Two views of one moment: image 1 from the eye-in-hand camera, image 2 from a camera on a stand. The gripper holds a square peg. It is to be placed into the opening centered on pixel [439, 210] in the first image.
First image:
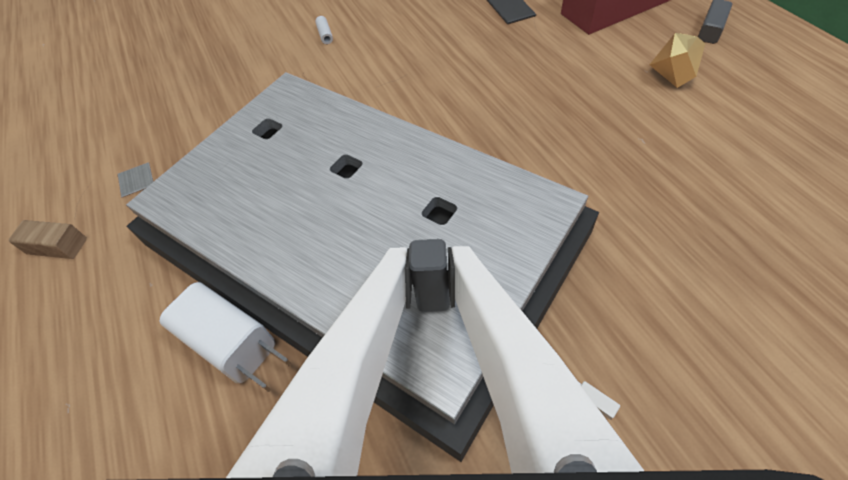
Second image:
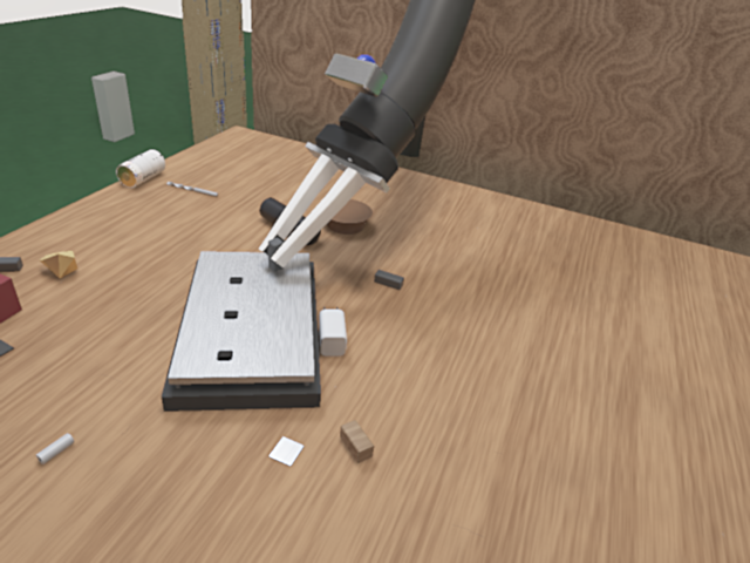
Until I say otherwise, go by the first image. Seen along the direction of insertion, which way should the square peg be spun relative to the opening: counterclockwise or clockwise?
It should be spun clockwise.
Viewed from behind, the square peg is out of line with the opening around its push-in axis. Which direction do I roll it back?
Clockwise
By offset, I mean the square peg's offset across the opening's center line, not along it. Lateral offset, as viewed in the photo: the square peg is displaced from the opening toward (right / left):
Left
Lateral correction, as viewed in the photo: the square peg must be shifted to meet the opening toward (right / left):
Right
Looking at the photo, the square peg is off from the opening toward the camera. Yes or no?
Yes
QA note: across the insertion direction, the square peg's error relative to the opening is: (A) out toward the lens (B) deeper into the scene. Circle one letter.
A
